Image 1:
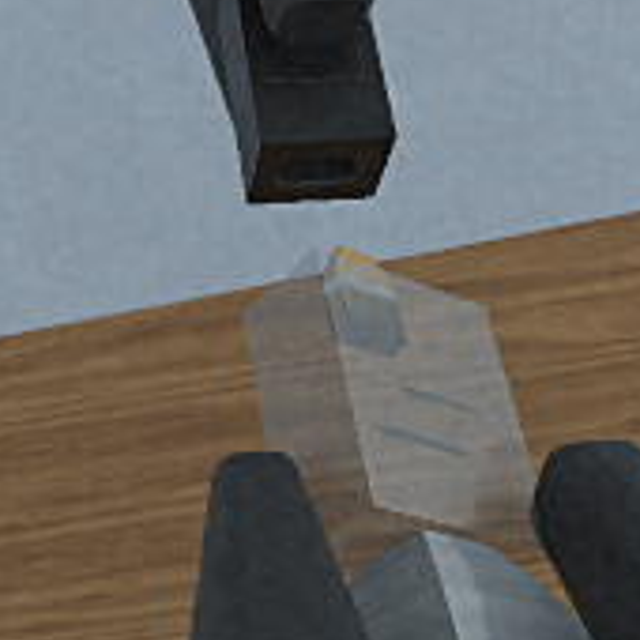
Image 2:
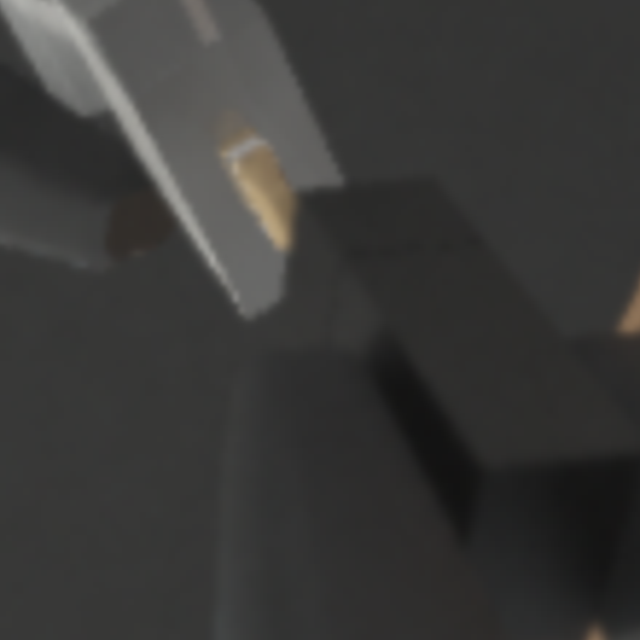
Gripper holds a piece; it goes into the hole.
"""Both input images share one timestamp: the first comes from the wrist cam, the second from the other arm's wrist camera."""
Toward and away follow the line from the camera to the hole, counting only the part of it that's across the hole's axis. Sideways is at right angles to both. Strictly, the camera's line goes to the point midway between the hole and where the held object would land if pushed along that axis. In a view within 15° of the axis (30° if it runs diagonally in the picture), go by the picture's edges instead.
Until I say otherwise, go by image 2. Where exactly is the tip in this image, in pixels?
(290, 220)
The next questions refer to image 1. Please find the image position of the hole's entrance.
(319, 172)
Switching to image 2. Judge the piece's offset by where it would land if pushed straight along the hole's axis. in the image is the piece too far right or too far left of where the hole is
too far left
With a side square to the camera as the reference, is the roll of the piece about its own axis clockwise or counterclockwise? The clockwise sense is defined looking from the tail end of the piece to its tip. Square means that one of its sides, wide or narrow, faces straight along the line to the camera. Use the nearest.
Counterclockwise
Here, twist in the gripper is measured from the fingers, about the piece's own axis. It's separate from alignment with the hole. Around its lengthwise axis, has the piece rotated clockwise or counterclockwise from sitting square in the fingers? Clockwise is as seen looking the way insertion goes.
Clockwise
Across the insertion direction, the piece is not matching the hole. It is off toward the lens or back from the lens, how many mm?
Back from the lens, 1.0 mm.
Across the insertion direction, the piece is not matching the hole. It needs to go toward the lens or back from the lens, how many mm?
Toward the lens, 1.0 mm.
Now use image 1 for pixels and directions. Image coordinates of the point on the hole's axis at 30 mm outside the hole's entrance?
(376, 479)
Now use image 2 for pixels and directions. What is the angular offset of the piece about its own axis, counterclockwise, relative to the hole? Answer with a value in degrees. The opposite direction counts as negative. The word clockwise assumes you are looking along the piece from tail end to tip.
-29
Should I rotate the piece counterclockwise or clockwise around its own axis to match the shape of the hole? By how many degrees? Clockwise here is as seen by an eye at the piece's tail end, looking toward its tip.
29 deg counterclockwise
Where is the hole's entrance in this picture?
(347, 280)
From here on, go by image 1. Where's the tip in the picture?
(350, 255)
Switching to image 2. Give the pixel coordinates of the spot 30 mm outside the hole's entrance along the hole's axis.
(193, 49)
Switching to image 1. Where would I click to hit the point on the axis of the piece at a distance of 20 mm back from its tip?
(399, 461)
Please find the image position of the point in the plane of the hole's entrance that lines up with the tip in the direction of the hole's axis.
(334, 171)
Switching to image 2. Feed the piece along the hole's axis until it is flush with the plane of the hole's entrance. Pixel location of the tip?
(343, 301)
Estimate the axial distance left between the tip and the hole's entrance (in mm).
9.0
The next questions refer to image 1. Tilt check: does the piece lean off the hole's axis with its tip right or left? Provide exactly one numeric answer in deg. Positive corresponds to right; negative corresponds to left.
-2
